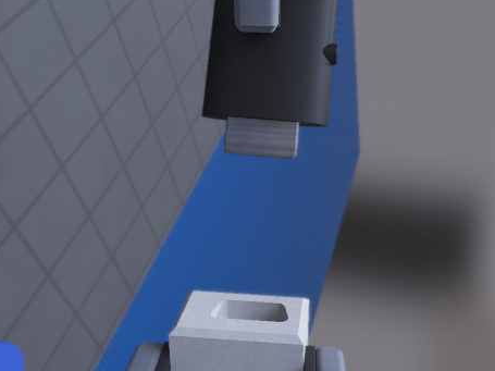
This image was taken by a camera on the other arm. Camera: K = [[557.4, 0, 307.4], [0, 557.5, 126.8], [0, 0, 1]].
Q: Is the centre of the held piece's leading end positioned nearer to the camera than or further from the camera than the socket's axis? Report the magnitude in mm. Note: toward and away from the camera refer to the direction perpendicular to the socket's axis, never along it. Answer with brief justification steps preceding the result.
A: Tip at x=260, y=155, socket at x=251, y=310
Gap along the axis ≈ 33.5 mm
Pushed straight in, it lands at x=260, y=305
Its miss has a component of 5.1 px further from the camera
Scale that way ≈ 2.88 px/mm
Offset = 5.1 / 2.88 = 1.8 mm
=> further, 1.8 mm

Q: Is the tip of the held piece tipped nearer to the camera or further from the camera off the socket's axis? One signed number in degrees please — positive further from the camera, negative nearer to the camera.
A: -25

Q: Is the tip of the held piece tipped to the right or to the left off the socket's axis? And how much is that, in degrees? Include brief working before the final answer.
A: Tip at x=260, y=155
20 mm back along its center line: x=270, y=55
If it were straight, that would be at x=260, y=53
The difference has a component of 10.3 px to the right
At about 5.26 px/mm, that's 10.3 / 5.26 = 2.0 mm
Its rear end leans asin(2.0 / 20) = 6° that way, so its tip points to the left
=> left, 6°

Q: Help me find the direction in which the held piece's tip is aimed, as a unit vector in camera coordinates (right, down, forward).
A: [-0.08, 0.99, -0.14]

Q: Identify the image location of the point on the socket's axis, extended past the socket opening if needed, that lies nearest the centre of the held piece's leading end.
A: x=250, y=159

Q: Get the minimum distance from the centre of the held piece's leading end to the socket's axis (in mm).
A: 2.7 mm
